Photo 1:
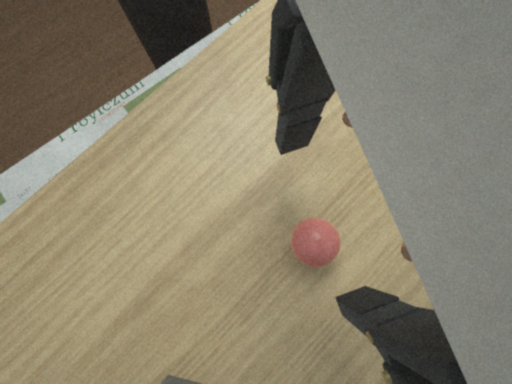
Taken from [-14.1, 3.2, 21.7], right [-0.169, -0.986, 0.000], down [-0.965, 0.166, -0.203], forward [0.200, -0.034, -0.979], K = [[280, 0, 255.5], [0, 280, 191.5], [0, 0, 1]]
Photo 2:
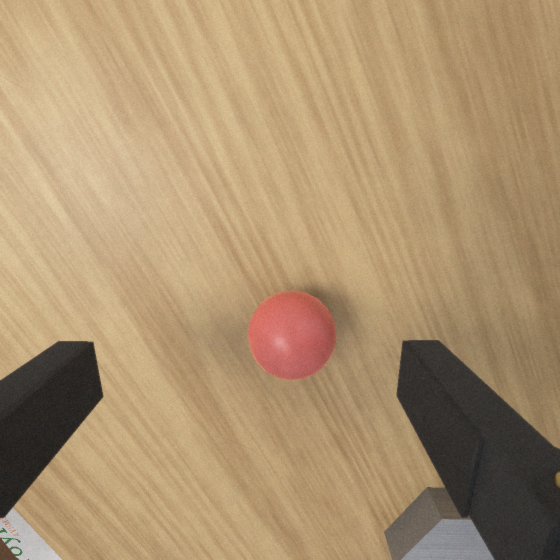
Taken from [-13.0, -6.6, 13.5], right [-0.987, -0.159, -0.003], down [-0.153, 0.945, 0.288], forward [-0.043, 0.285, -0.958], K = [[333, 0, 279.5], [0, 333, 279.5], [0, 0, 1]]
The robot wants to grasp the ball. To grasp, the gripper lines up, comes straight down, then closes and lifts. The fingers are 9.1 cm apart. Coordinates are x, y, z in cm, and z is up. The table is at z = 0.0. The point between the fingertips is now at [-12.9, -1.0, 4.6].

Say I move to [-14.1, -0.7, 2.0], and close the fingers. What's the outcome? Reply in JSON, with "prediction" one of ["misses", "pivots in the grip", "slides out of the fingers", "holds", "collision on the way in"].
{"prediction": "holds"}

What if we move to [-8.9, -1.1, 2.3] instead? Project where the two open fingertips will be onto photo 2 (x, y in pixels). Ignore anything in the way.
[20, 317] and [269, 316]
